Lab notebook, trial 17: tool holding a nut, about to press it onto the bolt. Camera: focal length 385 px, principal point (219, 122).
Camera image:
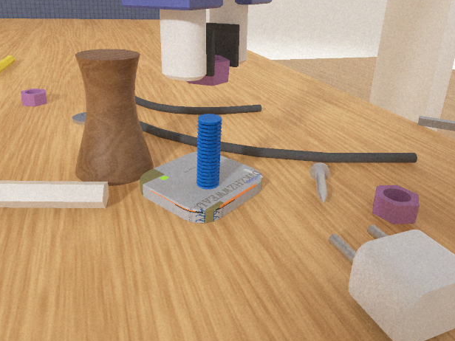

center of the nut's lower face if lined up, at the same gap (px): (211, 79)
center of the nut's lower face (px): (204, 79)
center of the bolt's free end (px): (209, 117)
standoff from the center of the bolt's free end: 18.5 mm
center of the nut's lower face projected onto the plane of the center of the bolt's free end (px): (203, 117)
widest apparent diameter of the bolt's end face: 24 px
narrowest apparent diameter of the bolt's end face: 8 px
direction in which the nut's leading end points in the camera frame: [-0.07, 0.93, 0.35]
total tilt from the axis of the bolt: 2°
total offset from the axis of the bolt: 3.1 mm
